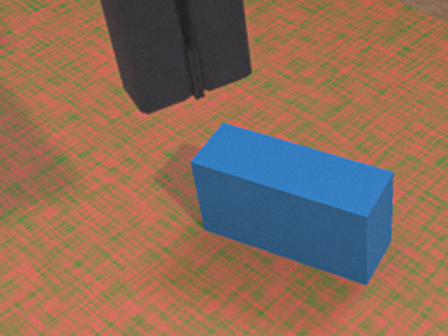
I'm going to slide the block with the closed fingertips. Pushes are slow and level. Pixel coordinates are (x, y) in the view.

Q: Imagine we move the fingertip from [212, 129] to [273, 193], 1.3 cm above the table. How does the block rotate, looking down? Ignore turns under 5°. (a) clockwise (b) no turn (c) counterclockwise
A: c
